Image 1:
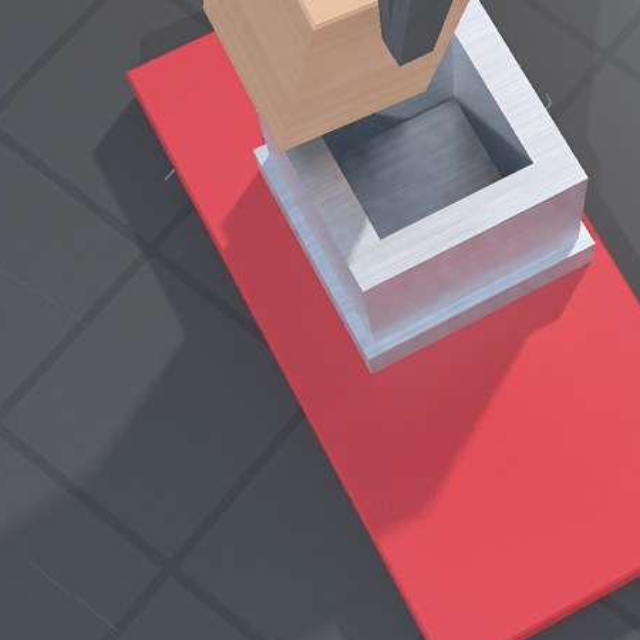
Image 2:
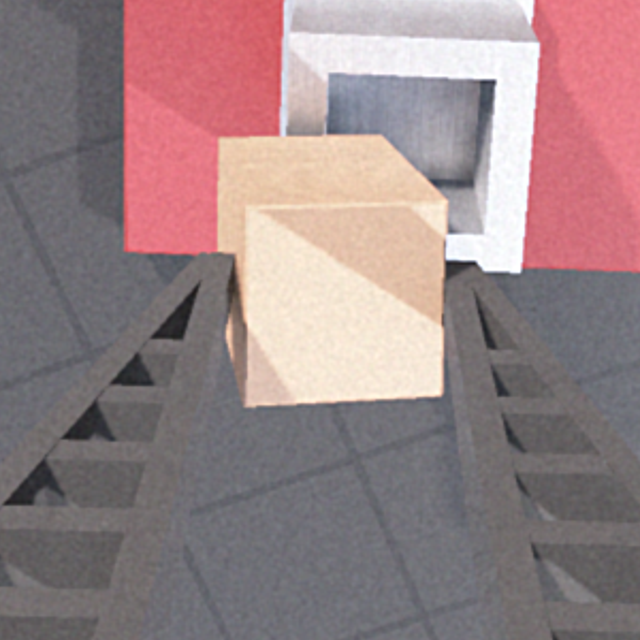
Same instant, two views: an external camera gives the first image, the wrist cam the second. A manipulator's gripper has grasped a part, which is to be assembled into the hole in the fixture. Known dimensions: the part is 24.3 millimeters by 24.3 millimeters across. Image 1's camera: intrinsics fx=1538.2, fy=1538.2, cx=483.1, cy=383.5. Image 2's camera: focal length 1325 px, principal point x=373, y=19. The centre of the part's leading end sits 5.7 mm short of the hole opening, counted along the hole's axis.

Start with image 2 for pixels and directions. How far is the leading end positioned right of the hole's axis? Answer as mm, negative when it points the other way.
-16.4
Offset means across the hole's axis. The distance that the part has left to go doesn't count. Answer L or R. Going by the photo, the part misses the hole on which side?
L
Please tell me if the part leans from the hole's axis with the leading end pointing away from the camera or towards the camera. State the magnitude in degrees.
Away, 9°
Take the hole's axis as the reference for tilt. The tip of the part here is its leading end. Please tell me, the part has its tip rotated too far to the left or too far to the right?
Too far to the left.
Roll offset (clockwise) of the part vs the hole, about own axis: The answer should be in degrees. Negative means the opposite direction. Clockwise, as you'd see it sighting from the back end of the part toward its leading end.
0
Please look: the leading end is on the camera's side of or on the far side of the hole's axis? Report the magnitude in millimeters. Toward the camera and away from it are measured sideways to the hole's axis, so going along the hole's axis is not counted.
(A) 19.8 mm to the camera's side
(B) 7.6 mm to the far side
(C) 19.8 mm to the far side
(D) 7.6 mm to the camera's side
B
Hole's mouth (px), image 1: x=416, y=131
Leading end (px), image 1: x=315, y=50
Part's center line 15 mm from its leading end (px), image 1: x=328, y=5
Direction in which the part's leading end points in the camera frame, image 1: [-0.23, 0.21, 0.95]
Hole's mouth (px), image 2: x=407, y=155
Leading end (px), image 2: x=298, y=215
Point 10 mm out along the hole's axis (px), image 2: x=410, y=180
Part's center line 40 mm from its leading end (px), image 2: x=343, y=299
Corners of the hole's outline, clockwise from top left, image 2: x=327, y=72, x=497, y=79, x=485, y=235, x=321, y=229
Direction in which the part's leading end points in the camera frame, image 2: [-0.19, -0.11, 0.98]
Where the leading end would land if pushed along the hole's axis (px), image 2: x=300, y=200
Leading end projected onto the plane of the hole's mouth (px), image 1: x=319, y=69
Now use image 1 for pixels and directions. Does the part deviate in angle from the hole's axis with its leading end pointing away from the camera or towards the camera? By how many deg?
Away, 6°
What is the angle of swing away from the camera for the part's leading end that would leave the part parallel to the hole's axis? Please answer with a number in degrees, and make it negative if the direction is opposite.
-6
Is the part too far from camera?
Yes
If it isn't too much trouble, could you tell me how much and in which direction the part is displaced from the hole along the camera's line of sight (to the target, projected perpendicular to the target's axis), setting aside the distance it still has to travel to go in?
12.4 mm away from the camera
